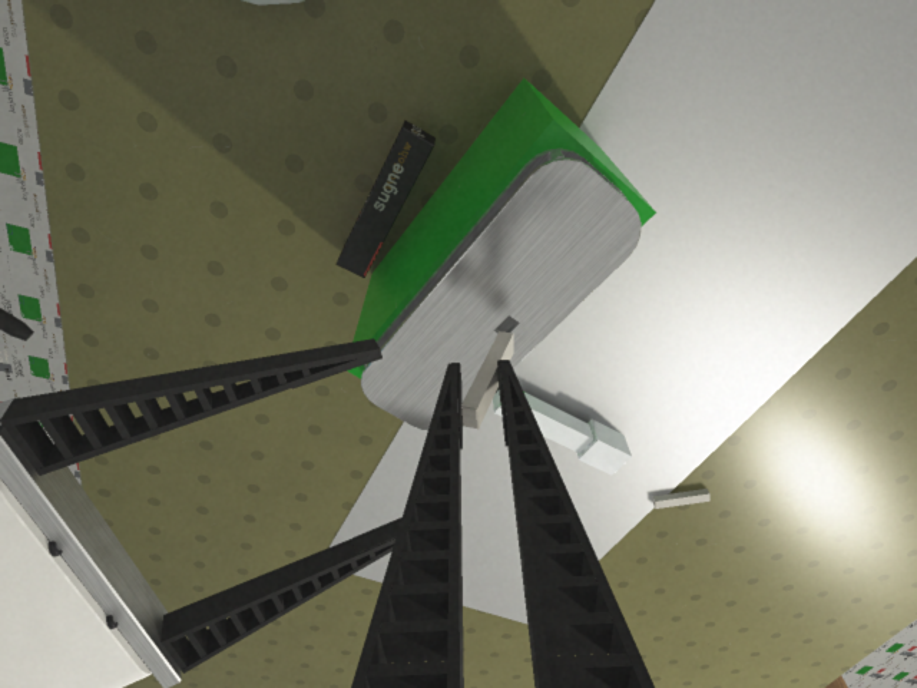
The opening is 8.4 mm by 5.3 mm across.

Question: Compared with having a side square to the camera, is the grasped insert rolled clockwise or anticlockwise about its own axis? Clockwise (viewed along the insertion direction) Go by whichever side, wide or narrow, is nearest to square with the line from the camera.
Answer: Anticlockwise
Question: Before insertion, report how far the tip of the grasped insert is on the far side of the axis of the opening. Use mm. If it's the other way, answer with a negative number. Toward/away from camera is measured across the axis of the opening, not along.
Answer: -3.0
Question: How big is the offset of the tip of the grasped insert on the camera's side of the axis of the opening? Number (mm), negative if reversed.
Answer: 3.0
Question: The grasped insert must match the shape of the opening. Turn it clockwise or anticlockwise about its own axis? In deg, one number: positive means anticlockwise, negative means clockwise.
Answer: -42
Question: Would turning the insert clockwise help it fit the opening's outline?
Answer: Yes.
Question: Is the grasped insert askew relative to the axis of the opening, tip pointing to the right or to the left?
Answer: Right
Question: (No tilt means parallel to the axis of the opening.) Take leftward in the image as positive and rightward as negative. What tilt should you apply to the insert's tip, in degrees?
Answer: 20°
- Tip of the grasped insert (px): [506, 341]
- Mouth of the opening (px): [506, 326]
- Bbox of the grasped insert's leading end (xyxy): [499, 330, 514, 352]
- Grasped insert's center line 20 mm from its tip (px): [489, 377]
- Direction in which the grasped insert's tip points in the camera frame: [0.34, -0.57, 0.75]
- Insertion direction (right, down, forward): [-0.01, -0.55, 0.83]
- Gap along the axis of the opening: 14.0 mm
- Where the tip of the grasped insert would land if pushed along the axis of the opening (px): [503, 320]
